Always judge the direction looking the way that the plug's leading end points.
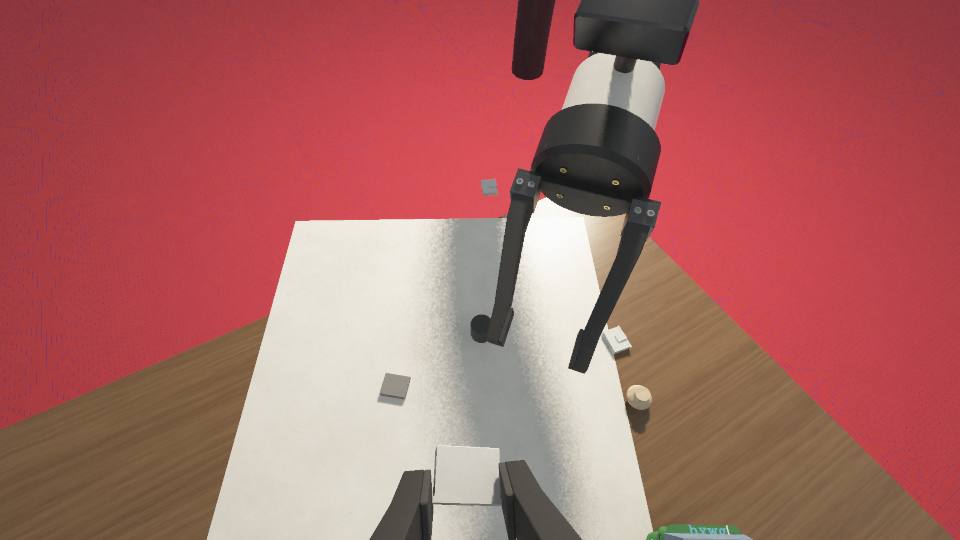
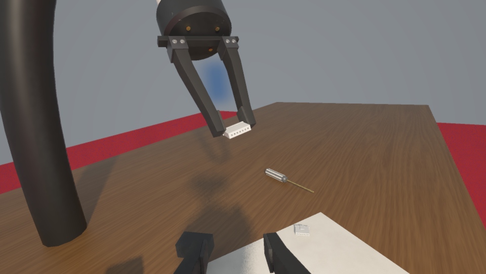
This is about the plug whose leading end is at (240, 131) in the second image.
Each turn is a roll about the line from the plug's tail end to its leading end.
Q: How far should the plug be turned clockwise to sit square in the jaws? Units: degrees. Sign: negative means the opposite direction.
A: -11
